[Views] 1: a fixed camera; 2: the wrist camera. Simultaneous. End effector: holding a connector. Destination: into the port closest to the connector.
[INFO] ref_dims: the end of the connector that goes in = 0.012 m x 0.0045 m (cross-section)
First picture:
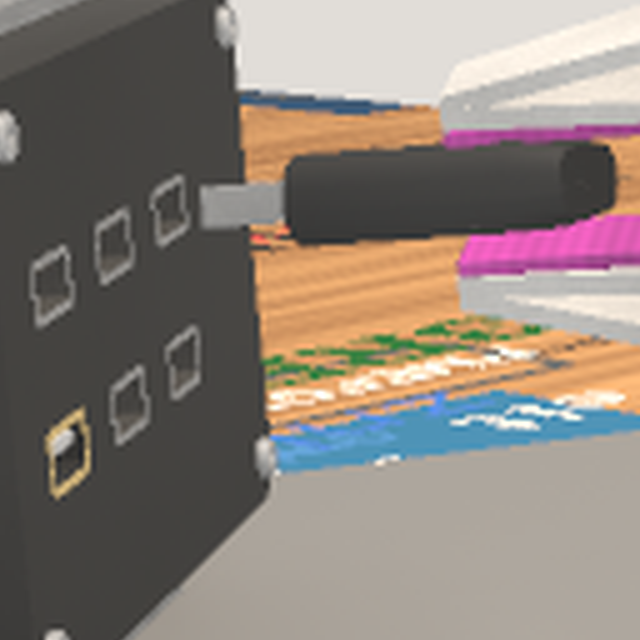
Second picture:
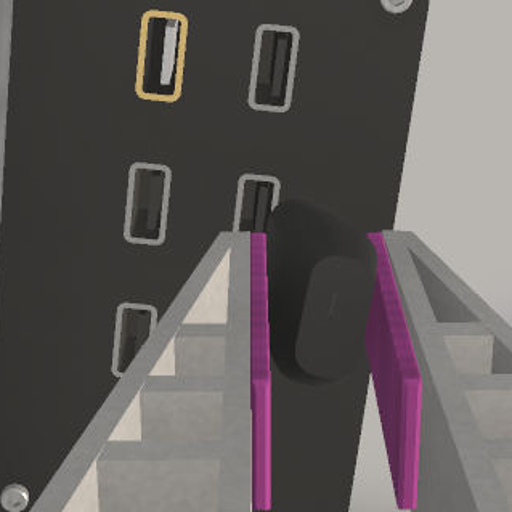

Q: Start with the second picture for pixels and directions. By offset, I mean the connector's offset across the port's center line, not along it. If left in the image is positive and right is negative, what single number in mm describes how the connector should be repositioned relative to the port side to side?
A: +4.0 mm
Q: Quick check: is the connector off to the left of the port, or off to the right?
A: It's off to the right.
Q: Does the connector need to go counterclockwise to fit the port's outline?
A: Yes
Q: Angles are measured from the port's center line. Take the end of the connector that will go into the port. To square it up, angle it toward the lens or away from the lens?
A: Toward the lens
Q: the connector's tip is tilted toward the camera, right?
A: no
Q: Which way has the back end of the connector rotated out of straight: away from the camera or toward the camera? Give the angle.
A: Toward the camera, 17°
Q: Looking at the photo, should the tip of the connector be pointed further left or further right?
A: It should be pointed further right.
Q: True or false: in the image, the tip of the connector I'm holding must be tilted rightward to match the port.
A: True
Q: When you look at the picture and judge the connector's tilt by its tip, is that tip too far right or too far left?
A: The tip is too far left.
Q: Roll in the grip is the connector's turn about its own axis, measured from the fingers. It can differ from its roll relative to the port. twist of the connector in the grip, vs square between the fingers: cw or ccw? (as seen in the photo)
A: cw
